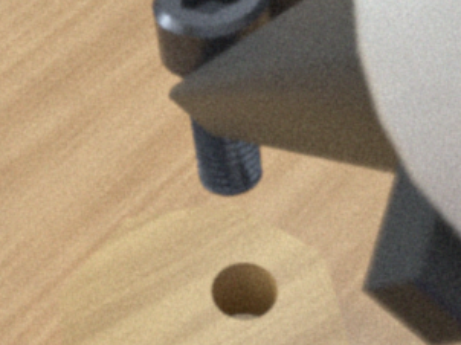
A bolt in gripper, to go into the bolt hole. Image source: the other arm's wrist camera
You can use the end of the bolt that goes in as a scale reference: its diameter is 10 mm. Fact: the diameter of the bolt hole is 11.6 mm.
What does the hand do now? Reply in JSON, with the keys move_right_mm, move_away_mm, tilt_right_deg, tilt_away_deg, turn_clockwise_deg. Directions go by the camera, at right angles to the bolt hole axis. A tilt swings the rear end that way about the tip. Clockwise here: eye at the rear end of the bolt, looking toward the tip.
{"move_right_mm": 2.3, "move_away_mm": -0.9, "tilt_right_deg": 5, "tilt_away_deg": -7, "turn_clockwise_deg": 0}
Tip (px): [230, 174]
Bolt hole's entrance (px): [244, 290]
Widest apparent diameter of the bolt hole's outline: 67 px
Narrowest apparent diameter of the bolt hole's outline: 58 px
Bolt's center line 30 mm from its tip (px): [212, 16]
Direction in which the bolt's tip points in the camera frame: [0.11, 0.75, 0.66]
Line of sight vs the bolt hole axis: 31.9 deg
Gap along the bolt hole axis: 31.1 mm
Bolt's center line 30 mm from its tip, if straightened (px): [229, 33]
